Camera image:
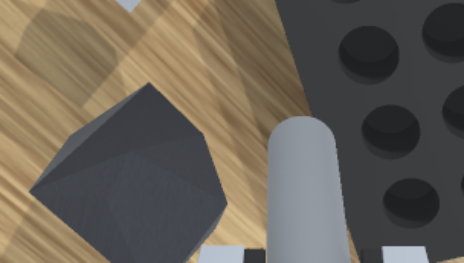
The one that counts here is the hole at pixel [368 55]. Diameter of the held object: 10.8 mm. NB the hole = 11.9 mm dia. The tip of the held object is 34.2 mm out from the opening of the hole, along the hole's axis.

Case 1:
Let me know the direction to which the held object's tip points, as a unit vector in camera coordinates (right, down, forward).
[-0.07, -0.48, 0.88]
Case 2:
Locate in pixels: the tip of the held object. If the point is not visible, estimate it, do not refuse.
(301, 143)
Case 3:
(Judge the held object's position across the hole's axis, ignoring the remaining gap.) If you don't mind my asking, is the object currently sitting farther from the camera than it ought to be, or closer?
farther
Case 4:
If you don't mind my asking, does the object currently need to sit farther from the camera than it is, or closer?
closer
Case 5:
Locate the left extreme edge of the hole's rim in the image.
(338, 51)
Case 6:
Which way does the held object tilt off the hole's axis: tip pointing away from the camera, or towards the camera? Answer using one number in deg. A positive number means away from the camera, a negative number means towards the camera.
-1
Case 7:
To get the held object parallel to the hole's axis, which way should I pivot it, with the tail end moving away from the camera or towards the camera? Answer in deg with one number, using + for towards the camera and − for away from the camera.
1
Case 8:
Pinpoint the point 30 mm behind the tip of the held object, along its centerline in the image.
(307, 243)
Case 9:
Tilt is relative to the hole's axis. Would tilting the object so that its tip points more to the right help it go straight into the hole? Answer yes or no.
yes
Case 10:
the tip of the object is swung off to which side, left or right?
left
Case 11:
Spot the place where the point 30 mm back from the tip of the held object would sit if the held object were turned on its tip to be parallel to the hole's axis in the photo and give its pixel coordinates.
(284, 236)
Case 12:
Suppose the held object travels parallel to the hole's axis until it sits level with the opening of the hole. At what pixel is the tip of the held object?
(315, 72)
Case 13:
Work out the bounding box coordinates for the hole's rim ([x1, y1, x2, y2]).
[338, 25, 399, 84]
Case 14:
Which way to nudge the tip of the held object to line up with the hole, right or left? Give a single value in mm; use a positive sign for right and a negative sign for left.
9.8
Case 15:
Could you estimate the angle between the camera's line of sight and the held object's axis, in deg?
26 deg
